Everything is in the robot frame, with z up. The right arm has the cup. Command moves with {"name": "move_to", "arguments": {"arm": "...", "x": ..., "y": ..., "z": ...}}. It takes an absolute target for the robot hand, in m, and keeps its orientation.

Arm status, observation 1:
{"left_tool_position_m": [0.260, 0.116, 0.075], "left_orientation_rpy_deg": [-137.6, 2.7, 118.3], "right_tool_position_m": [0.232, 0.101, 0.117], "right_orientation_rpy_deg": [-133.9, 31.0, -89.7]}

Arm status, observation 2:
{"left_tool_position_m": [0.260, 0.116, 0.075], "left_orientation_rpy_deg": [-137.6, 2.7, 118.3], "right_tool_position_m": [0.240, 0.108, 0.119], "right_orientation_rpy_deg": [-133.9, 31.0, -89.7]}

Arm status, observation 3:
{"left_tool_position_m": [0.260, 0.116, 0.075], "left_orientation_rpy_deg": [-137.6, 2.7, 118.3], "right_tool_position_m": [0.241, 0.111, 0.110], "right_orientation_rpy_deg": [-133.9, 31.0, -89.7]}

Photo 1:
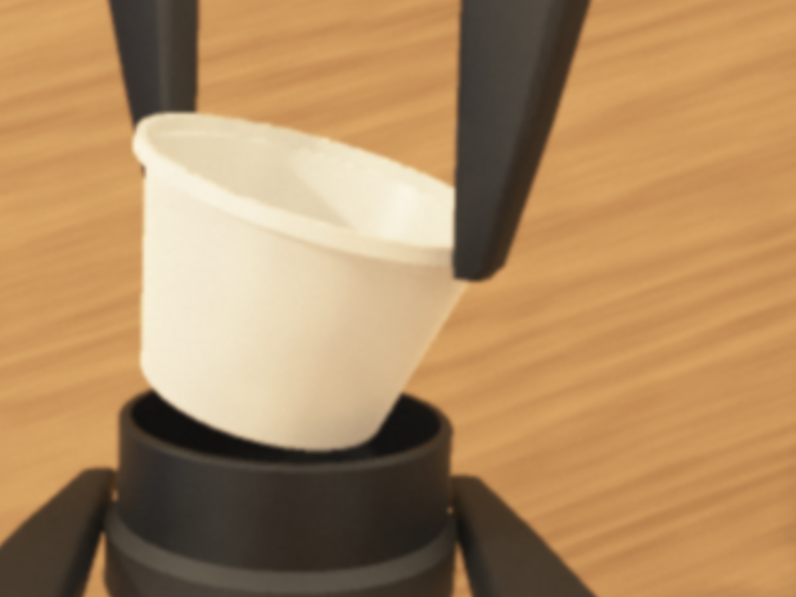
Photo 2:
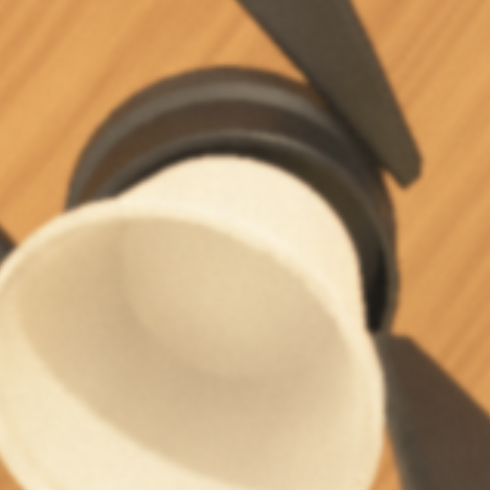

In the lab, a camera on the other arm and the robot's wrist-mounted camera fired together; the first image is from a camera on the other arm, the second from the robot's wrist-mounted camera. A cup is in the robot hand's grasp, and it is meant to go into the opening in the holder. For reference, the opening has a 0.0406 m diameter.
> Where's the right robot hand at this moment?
[0.241, 0.111, 0.110]
